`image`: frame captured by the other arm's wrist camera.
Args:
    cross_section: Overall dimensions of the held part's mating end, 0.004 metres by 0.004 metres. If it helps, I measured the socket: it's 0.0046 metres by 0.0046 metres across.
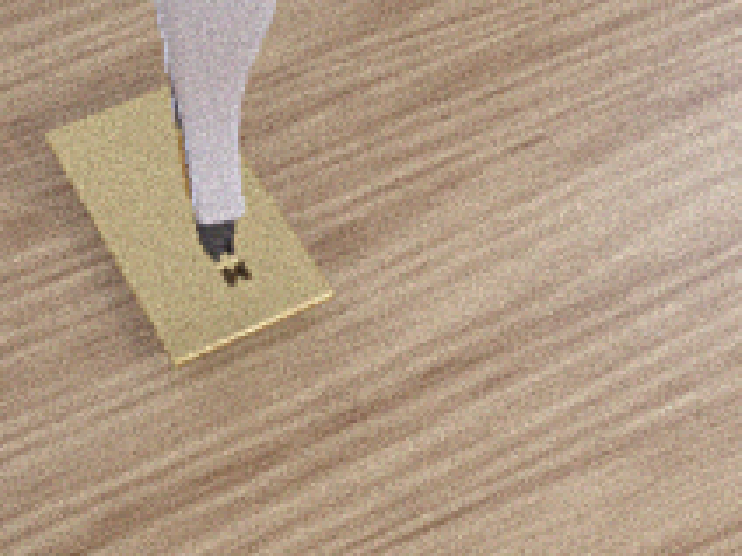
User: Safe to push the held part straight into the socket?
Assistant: Not yet. Turn the held part 8 deg clockwise, as seen from its upper end. Move the held part 3 mm to the right and 3 mm away from the viewer. Then push it straight in.
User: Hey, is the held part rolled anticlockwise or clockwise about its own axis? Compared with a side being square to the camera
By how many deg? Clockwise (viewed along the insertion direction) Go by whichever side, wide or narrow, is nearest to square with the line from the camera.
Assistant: Unclear from this view: somewhere between 10 deg clockwise and 34 deg anticlockwise. A closer look or another angle would help.
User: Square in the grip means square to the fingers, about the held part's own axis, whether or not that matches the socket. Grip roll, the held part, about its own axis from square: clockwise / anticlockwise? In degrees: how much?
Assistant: Hard to tell from this view: probably between 18 deg anticlockwise and 63 deg anticlockwise. I'd look again from closer, or from another side.
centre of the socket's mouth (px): [235, 272]
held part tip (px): [219, 252]
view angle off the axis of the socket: 36 deg
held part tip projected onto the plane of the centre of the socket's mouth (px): [222, 286]
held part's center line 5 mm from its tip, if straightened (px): [217, 233]
